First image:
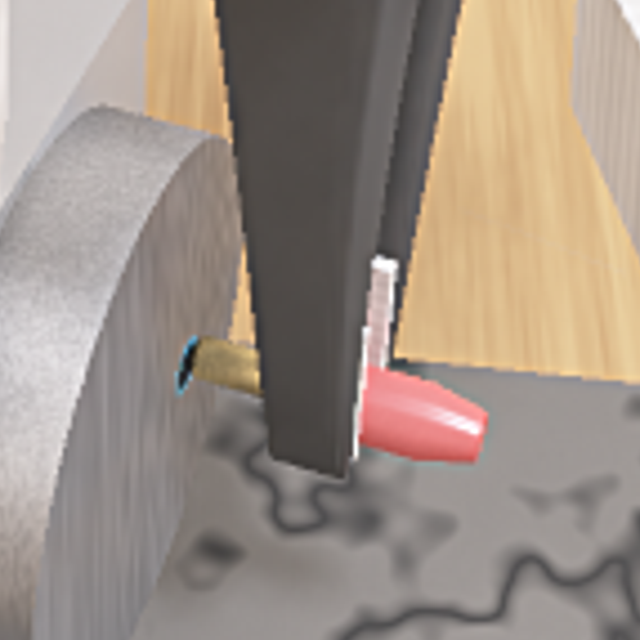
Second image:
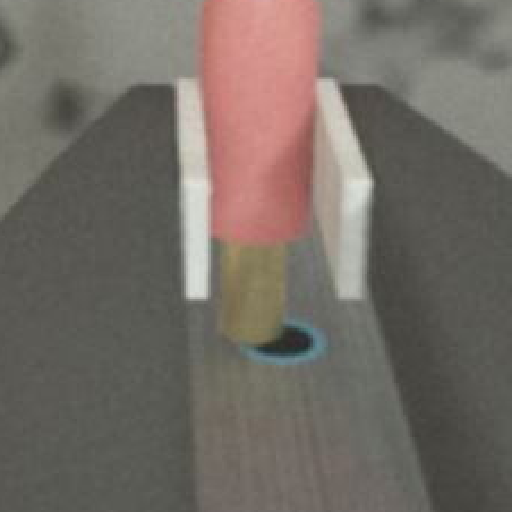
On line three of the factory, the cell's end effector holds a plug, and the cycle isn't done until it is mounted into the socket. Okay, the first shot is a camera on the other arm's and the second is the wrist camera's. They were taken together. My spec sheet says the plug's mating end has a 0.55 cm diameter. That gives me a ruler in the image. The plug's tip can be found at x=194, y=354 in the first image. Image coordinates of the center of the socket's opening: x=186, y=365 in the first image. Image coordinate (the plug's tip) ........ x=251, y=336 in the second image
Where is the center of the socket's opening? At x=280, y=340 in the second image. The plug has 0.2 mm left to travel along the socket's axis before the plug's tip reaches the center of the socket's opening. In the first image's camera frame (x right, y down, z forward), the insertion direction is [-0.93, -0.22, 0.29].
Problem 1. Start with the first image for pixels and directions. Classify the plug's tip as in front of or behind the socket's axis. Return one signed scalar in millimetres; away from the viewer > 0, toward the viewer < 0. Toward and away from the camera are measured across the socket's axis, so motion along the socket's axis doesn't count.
2.0

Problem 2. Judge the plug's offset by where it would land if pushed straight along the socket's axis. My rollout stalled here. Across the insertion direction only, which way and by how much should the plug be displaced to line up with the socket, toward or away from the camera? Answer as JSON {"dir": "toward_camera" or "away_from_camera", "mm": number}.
{"dir": "toward_camera", "mm": 2.0}
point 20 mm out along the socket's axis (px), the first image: x=344, y=411
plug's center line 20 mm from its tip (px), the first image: x=351, y=400
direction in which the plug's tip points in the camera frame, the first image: [-0.93, -0.22, 0.29]
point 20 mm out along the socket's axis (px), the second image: x=287, y=123
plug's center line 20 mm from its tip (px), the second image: x=257, y=119
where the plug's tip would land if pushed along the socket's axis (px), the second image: x=251, y=337
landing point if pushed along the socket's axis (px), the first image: x=193, y=354

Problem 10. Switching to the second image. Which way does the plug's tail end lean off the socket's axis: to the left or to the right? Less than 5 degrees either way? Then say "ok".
ok
